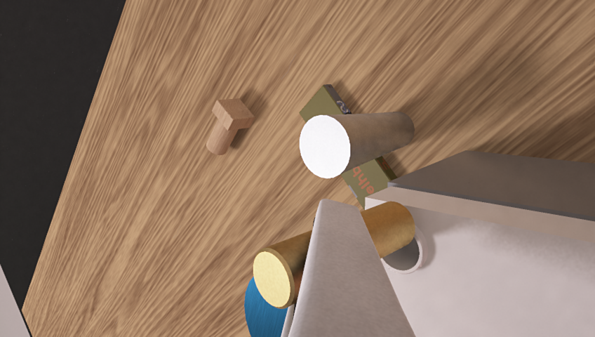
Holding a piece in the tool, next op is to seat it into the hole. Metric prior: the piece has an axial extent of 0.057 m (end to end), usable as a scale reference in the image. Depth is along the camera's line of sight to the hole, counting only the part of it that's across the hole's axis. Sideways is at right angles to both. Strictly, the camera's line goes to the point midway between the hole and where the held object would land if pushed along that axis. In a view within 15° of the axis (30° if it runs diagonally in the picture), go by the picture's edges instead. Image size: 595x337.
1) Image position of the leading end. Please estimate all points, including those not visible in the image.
(395,223)
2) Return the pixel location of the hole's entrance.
(397,248)
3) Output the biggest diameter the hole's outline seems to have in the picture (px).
48 px
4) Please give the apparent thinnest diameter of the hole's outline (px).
38 px
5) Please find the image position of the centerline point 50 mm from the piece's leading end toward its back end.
(290,270)
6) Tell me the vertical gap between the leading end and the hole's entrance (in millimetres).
2.3 mm
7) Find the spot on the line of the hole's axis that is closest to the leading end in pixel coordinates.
(394,250)
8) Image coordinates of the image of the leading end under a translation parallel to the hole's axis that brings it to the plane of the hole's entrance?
(399,221)
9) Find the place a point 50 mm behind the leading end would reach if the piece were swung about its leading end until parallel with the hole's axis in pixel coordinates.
(303,276)
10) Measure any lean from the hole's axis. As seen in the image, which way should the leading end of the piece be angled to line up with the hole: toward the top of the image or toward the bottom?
top
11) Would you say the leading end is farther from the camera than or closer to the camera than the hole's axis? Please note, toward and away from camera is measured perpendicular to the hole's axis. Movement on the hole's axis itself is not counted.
closer
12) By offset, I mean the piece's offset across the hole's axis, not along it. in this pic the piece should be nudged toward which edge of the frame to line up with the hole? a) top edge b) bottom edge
b
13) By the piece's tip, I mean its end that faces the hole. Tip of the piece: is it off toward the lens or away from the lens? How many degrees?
Toward the lens, 4°
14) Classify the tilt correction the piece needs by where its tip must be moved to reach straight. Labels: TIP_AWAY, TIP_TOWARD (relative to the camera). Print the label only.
TIP_AWAY
